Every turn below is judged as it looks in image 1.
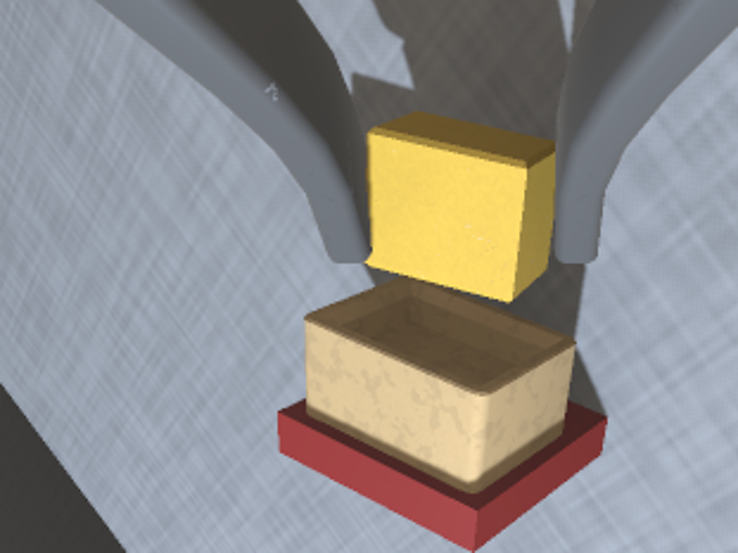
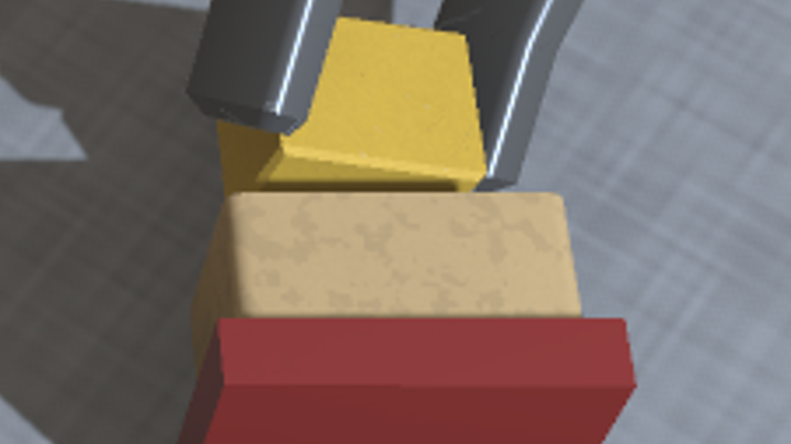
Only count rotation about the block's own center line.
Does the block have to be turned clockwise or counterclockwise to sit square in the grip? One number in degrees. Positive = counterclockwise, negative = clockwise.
20
